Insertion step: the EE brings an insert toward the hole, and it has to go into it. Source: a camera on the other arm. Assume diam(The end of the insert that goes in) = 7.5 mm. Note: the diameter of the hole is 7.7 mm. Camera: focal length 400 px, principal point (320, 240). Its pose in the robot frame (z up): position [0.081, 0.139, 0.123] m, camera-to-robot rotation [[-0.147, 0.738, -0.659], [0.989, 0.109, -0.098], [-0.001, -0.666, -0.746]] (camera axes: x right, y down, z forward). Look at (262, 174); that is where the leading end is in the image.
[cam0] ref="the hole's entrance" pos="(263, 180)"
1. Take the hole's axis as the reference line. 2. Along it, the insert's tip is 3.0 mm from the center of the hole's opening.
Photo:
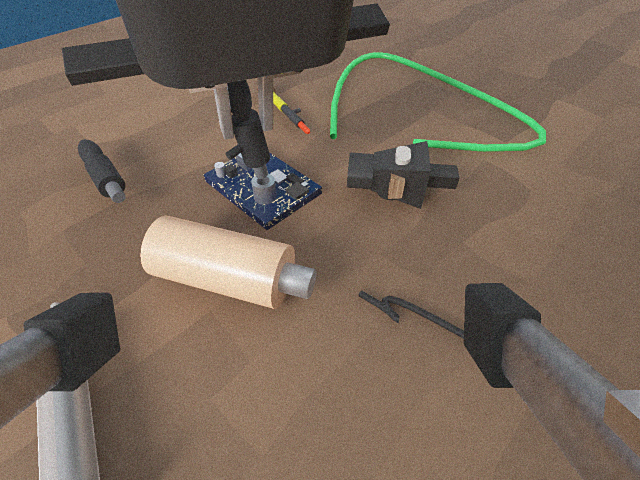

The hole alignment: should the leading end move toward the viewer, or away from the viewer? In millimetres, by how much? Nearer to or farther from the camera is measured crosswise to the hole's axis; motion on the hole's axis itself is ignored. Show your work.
Leading end at (262, 174), hole at (263, 180)
Gap along the axis ≈ 3.0 mm
Pushed straight in, it lands at (262, 178)
Its miss has a component of 2.0 px away from the viewer
Scale that way ≈ 1.09 px/mm
Offset = 2.0 / 1.09 = 1.8 mm
Answer: Toward, 1.8 mm
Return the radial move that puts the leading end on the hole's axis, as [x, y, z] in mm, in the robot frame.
[1.7, 0.7, 0.0]
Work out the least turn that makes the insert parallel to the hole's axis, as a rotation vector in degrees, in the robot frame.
[-6, -5, 0]
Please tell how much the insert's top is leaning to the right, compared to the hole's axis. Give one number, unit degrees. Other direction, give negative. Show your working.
Leading end at (262, 174)
50 mm back along its center line: (237, 98)
If it were straight, that would be at (250, 93)
The difference has a component of 13.4 px to the left
At about 2.08 px/mm, that's 13.4 / 2.08 = 6.4 mm
Its top leans asin(6.4 / 50) = 7° that way, so its leading end points to the right
Answer: -7
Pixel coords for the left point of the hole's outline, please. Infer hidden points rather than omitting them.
(256, 181)
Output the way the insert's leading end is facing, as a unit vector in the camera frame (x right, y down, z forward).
[0.12, 0.61, 0.78]
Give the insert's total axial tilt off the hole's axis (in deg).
8°
